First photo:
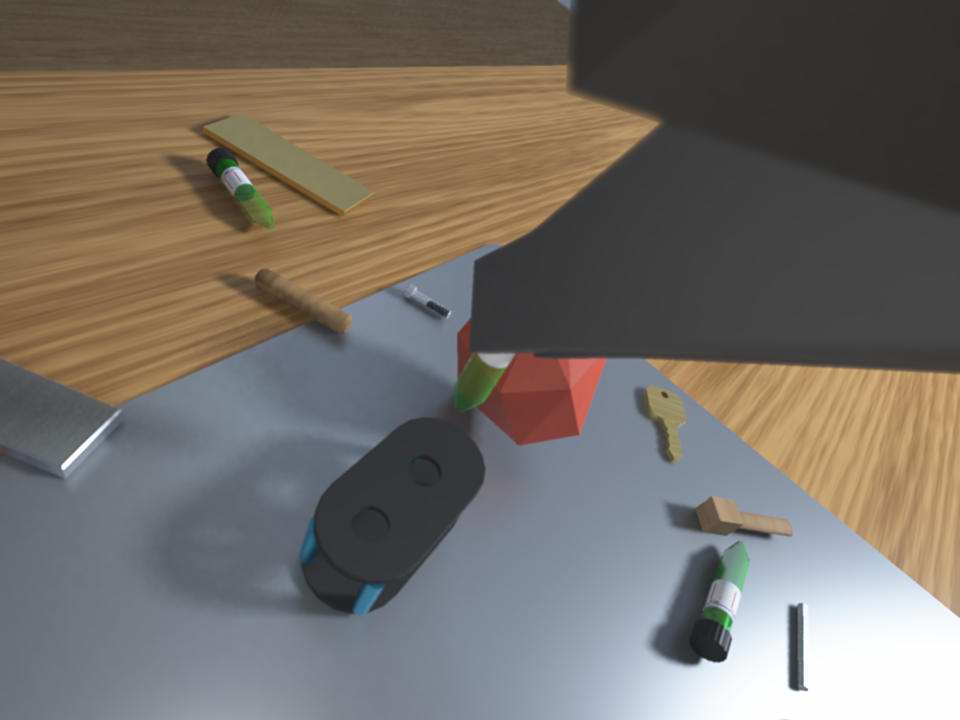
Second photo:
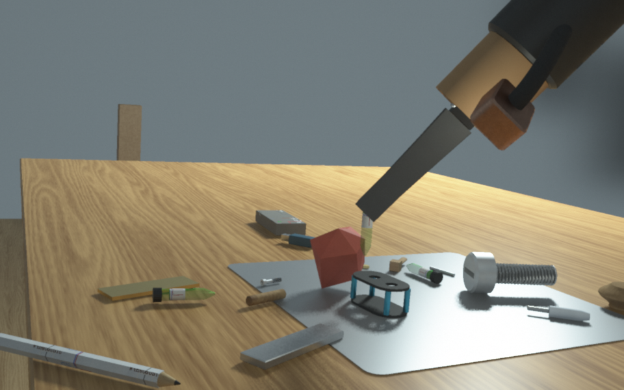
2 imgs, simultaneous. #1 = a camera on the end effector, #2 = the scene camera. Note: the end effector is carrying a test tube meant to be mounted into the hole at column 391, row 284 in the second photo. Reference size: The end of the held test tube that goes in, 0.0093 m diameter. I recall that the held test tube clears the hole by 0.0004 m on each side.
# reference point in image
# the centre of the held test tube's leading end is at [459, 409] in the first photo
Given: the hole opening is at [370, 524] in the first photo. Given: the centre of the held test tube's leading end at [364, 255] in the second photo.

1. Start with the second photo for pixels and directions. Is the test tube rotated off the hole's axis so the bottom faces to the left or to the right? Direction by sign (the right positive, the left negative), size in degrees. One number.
1

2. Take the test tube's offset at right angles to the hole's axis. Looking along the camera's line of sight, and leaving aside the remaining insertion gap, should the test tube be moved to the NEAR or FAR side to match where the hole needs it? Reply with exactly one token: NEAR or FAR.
NEAR

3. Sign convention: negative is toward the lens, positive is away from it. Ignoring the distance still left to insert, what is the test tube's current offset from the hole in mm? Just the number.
26.1

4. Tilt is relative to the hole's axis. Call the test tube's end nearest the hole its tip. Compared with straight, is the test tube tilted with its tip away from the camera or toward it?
It's tilted with its tip toward the camera.
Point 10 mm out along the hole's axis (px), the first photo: [379, 506]
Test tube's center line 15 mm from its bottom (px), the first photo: [479, 376]
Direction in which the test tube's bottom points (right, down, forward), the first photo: [-0.39, 0.65, 0.65]
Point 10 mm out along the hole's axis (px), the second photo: [392, 272]
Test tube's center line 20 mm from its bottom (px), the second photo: [366, 232]
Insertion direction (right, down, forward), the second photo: [-0.07, 0.99, 0.15]
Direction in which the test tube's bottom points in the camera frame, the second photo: [-0.06, 0.99, 0.10]
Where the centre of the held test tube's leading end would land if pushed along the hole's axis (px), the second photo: [363, 273]
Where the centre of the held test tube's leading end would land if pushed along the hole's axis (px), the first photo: [441, 440]

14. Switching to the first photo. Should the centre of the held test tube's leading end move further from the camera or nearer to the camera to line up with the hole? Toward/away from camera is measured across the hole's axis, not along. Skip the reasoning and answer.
Nearer

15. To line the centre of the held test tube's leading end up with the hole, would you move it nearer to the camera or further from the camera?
Nearer
